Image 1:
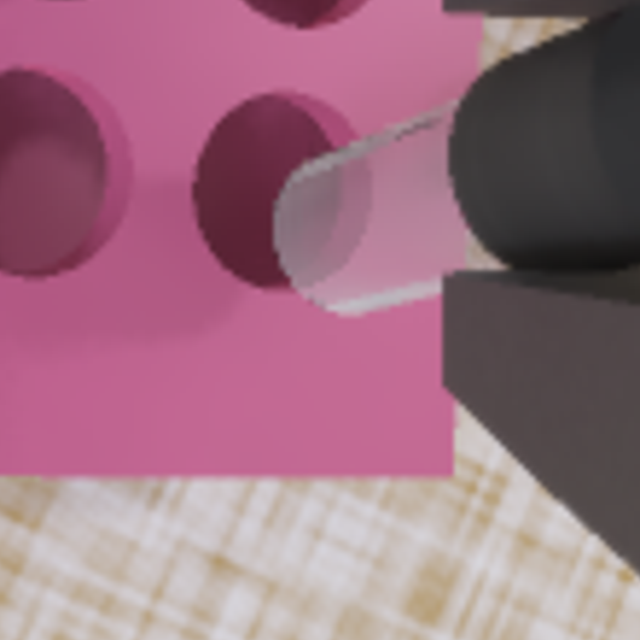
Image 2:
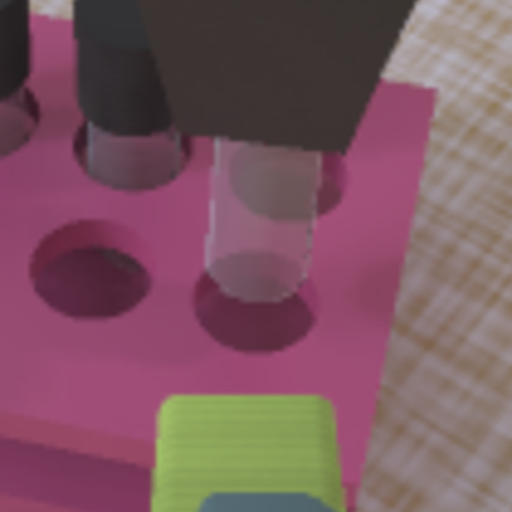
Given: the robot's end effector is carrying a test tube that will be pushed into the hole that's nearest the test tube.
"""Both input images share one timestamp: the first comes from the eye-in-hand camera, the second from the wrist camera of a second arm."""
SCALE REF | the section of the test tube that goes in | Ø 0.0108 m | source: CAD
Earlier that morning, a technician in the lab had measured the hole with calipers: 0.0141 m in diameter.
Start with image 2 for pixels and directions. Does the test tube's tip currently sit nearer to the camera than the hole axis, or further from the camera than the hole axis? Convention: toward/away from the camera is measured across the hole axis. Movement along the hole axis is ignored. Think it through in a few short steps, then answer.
Image 2: tip at (256, 271), hole at (256, 301)
Image 1: tip at (340, 234), hole at (284, 191)
Let g be the gap along the axis, d the offset away from image 2's camera, and s the offset to the right in image 2
s ≈ -0.2 mm
In image 2 it looks 3.2 mm out along the axis: 0.58 g + 0.81 d = 3.2
In image 1 it looks 2.7 mm across the axis (down is positive): -0.99 d - 0.11 s = 2.7
Solving: g = 9.3 mm, d = -2.7 mm
Answer: nearer
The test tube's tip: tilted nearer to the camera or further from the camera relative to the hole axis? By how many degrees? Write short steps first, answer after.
If it were straight, the test tube would be seen about 37° from end-on
It's seen about 47° from end-on
Its rear end leans 47 - 37 = 10° further from the camera, so its tip points nearer to the camera
Answer: nearer, 10°
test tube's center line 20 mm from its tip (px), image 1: (488, 186)
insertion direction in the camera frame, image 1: [-0.56, 0.00, 0.83]
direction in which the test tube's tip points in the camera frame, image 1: [-0.55, 0.17, 0.82]
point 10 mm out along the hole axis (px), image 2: (261, 246)
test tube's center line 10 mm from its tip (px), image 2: (263, 199)
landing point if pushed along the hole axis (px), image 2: (252, 320)
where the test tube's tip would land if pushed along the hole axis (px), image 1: (284, 229)
